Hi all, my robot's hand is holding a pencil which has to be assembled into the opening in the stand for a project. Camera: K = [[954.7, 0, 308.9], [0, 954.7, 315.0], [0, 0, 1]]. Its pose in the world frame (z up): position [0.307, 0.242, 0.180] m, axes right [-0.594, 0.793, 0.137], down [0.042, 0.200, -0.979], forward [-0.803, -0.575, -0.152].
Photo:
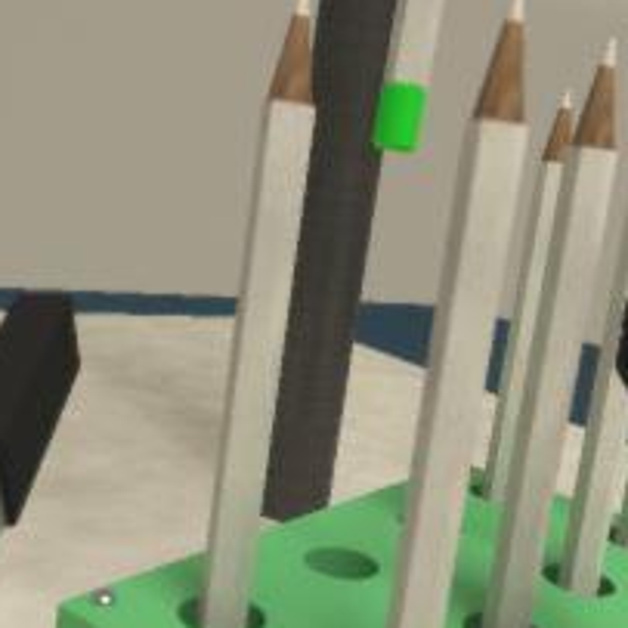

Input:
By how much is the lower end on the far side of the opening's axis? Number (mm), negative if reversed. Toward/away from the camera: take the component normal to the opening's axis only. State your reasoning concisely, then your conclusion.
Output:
Lower end at (393, 150), opening at (341, 562)
Gap along the axis ≈ 85.0 mm
Pushed straight in, it lands at (333, 554)
Its miss has a component of 7.0 px away from the camera
Scale that way ≈ 1.89 px/mm
Offset = 7.0 / 1.89 = 3.7 mm
Answer: +3.7

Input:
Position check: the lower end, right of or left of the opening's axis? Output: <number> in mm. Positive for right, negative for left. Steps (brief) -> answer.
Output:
Lower end at (393, 150), opening at (341, 562)
Gap along the axis ≈ 85.0 mm
Pushed straight in, it lands at (333, 554)
Its miss has a component of 9.6 px left
Scale that way ≈ 4.78 px/mm
Offset = 9.6 / 4.78 = 2.0 mm
Answer: -2.0

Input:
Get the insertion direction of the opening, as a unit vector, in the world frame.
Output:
[0.00, 0.00, -1.00]

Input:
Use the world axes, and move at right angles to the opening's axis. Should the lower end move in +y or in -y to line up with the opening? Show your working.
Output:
Move right ≈ 2.0 mm, along [-0.53, 0.85, 0.00]
Move away from the camera ≈ -3.7 mm, along [-0.85, -0.53, 0.00]
y: 2.0 × 0.85 + -3.7 × -0.53 = 3.7 mm
Answer: +y

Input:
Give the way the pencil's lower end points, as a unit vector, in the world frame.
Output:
[-0.01, -0.04, -1.00]

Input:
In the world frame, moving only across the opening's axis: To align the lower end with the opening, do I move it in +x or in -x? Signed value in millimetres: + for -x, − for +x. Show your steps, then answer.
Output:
Move right ≈ 2.0 mm, along [-0.53, 0.85, 0.00]
Move away from the camera ≈ -3.7 mm, along [-0.85, -0.53, 0.00]
x: 2.0 × -0.53 + -3.7 × -0.85 = 2.1 mm
Answer: -2.1

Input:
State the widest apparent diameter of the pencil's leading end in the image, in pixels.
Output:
34

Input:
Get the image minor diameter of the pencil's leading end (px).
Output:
0

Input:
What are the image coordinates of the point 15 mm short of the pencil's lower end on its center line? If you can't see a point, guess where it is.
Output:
(407, 73)

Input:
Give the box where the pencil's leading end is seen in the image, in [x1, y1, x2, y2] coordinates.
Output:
[376, 147, 409, 153]

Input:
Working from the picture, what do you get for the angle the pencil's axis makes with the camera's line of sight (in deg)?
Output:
90

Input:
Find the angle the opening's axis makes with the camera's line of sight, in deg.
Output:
67

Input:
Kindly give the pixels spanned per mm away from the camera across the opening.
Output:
1.9

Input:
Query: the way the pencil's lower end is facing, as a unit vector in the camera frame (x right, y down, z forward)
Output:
[-0.16, 0.97, 0.19]
